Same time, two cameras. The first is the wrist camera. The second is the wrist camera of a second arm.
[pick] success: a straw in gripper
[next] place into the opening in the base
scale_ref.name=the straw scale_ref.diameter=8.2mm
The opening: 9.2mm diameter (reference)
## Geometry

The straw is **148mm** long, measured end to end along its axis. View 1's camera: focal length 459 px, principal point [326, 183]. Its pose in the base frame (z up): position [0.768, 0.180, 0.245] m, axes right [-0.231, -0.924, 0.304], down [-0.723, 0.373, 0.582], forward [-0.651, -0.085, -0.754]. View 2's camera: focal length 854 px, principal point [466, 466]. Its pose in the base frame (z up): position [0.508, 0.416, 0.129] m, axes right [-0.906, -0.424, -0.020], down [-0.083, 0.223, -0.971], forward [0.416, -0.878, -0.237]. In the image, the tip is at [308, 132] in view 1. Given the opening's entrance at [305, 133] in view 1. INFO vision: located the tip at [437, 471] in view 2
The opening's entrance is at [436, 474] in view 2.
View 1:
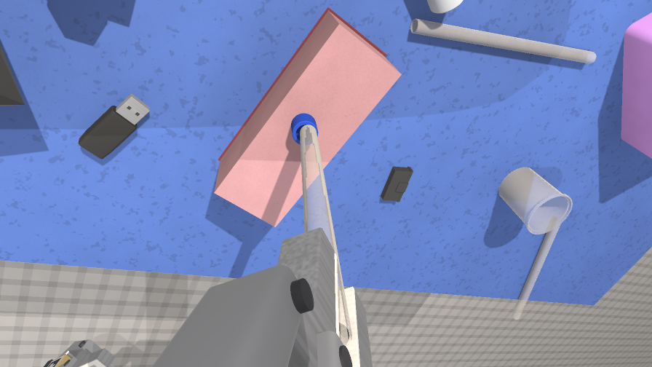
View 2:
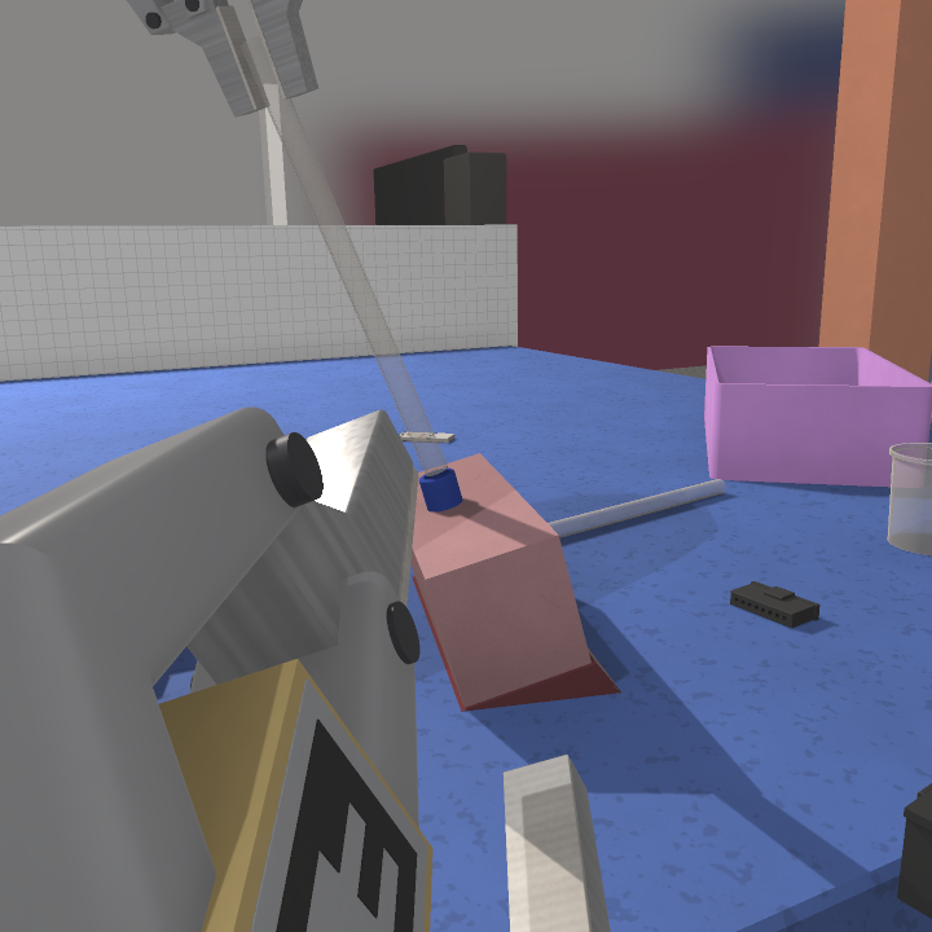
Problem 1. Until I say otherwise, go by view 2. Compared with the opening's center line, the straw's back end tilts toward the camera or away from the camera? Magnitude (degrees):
away, 3.2°

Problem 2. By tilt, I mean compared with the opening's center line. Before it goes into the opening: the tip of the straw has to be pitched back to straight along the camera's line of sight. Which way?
Away from the lens

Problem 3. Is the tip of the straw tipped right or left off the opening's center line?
right

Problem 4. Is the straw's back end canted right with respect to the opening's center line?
no

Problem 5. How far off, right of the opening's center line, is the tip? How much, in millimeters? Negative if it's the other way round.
0.7

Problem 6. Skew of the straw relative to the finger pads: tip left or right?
right
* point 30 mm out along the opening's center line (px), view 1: [310, 159]
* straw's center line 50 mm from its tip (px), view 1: [311, 166]
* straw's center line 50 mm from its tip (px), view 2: [379, 337]
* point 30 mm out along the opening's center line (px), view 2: [412, 392]
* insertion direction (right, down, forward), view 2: [0.26, 0.93, 0.27]
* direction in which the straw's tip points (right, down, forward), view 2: [0.38, 0.90, 0.22]
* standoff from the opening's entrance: 0.7 mm
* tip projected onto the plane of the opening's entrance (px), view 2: [437, 473]
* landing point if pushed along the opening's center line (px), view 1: [308, 132]

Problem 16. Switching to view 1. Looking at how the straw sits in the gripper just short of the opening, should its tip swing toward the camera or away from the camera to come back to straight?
Its tip should swing 7.3° toward the camera.

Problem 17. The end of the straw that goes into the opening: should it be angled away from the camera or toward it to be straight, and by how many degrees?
Toward the camera, 7.3°
